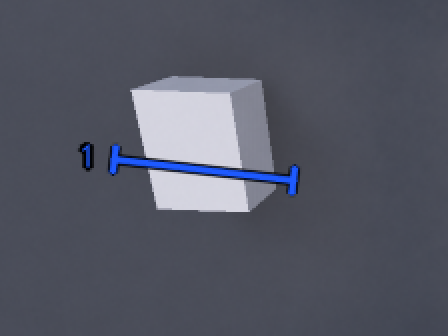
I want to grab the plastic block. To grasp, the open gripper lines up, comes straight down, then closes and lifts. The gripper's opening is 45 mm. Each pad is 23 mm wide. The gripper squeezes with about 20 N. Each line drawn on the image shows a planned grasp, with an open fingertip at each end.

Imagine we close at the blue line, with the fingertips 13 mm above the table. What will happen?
It's held firmly, and lifts cleanly.
